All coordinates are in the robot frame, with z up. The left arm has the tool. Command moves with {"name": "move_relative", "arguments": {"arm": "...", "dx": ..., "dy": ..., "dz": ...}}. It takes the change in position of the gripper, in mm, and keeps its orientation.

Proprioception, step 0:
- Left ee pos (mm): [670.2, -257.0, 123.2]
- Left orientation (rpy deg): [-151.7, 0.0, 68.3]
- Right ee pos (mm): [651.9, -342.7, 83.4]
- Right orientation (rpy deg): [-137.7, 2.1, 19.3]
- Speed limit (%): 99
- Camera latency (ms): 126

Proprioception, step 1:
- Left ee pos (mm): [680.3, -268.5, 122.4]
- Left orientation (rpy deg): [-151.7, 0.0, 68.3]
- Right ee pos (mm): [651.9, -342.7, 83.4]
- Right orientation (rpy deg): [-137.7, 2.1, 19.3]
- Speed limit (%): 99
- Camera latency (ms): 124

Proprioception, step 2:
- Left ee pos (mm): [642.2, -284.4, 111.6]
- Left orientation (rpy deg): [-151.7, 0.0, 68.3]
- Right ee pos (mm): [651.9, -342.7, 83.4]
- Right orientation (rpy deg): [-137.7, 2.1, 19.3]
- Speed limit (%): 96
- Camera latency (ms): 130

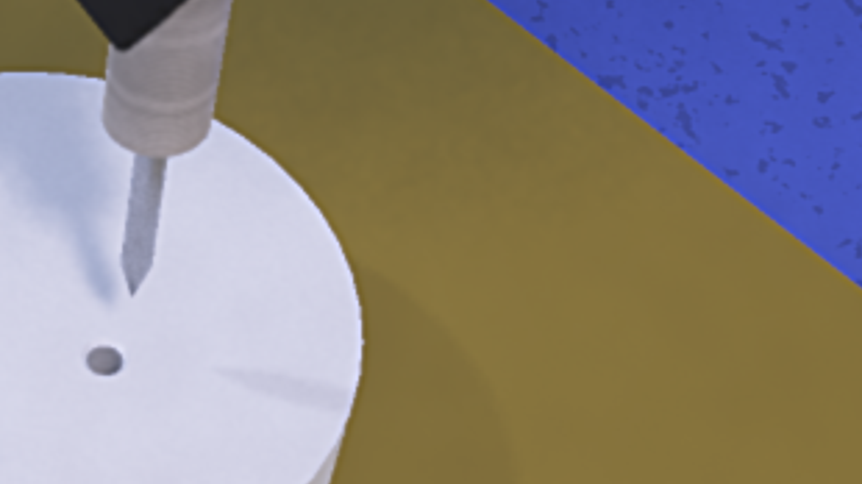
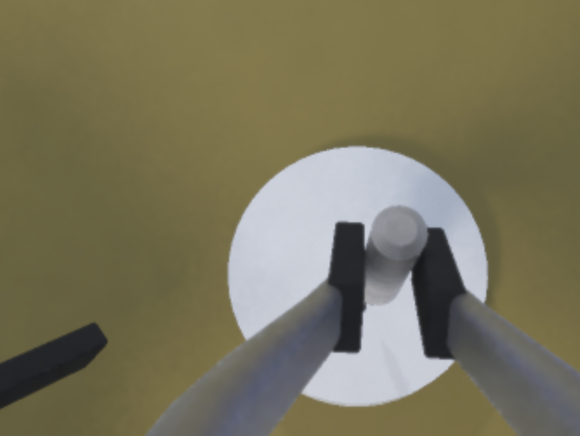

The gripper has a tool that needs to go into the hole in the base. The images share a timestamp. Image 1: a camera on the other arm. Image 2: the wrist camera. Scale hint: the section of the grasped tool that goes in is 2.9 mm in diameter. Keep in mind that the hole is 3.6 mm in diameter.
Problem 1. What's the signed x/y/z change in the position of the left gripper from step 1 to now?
[-38.1, -15.9, -10.8]
